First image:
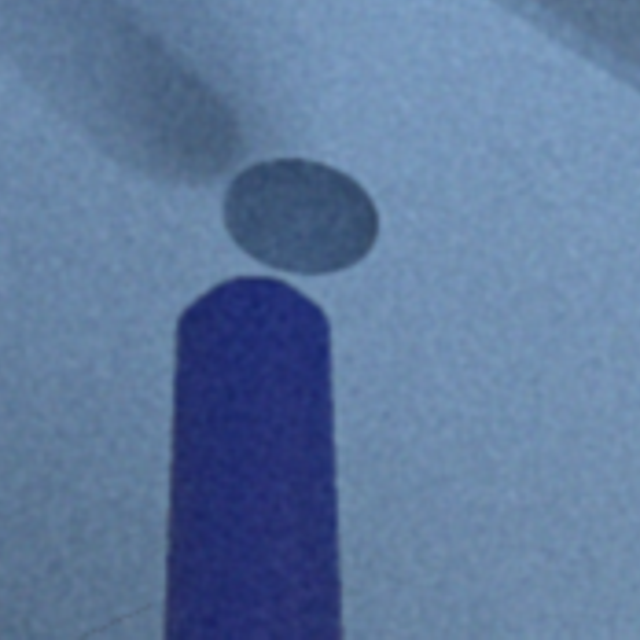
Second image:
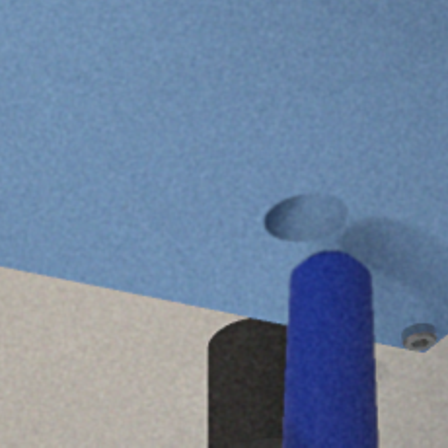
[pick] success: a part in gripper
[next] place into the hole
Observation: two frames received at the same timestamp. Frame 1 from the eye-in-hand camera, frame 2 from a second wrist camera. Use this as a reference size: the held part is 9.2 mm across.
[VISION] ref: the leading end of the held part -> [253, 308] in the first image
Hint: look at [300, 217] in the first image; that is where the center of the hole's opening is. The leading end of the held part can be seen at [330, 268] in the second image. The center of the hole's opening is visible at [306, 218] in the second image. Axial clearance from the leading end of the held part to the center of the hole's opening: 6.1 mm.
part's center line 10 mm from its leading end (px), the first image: [253, 492]
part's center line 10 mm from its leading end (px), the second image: [330, 364]
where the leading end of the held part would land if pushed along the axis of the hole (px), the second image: [324, 214]
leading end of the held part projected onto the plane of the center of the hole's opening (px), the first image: [264, 218]
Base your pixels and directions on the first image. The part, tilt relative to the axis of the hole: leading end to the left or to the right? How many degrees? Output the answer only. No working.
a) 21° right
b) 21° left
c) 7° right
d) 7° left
d
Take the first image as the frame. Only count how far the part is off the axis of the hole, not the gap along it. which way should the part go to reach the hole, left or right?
right
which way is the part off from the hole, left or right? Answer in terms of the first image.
left
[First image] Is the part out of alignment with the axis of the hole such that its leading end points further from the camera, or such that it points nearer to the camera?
nearer
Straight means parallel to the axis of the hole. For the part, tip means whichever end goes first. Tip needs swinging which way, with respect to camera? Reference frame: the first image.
Away from the camera.
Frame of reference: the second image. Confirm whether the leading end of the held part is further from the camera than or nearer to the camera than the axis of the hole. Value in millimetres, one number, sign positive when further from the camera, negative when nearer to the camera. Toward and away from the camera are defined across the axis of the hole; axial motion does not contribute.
0
